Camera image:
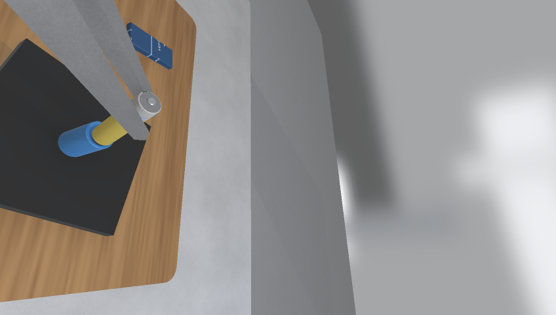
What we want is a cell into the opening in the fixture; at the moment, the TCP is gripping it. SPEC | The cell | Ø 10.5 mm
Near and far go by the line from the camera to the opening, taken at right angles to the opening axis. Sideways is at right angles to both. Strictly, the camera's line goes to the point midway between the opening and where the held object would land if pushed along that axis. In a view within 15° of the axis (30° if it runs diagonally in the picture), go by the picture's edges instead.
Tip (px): [103, 135]
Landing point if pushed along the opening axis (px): [99, 137]
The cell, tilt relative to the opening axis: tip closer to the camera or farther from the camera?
Farther
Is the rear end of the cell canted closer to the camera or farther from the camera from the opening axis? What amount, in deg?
Closer, 7°
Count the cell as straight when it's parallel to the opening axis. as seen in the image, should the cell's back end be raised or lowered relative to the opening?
it should be lowered.
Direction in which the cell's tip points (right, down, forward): [-0.81, 0.29, 0.52]
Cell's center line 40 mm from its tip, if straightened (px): [160, 117]
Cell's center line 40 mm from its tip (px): [145, 105]
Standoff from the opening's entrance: 2.6 mm
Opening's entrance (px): [100, 134]
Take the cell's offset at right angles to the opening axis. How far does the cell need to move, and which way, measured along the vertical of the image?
0.9 mm toward the top
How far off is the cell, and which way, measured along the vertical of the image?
0.9 mm toward the bottom
